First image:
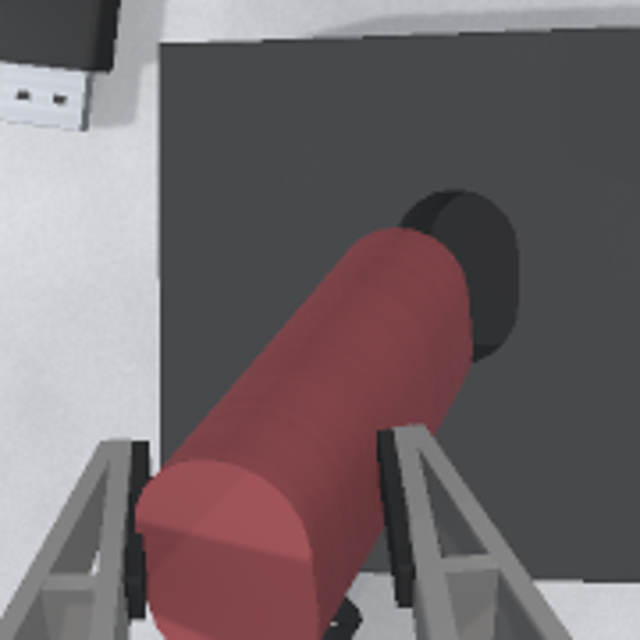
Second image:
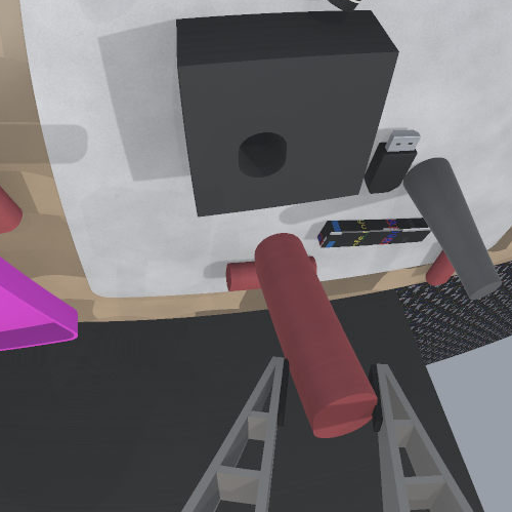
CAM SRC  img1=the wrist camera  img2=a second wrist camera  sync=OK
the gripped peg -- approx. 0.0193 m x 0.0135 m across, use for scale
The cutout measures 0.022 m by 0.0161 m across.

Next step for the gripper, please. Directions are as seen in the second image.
Tilt the gripped peg's tail end 5 degrees left and 17 degrees away from the camera, pivoting on its tip. Shift the gripped peg 2.5 mm right and 1.9 mm away from the camera. Then slide it straight in.
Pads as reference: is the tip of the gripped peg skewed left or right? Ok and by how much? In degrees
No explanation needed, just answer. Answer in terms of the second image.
left, 21 degrees
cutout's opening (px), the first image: (455, 277)
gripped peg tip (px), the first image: (404, 318)
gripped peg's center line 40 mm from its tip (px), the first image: (270, 513)
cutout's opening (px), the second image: (262, 156)
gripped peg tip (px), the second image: (279, 259)
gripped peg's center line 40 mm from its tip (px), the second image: (328, 380)
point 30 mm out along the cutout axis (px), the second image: (281, 232)
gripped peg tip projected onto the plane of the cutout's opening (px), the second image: (254, 154)
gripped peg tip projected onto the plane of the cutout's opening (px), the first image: (477, 289)
